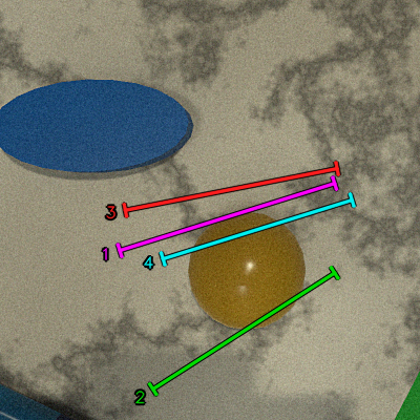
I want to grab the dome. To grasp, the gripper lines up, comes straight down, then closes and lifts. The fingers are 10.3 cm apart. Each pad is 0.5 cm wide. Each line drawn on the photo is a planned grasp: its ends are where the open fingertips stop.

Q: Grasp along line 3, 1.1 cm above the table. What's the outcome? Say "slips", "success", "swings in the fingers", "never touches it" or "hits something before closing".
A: never touches it
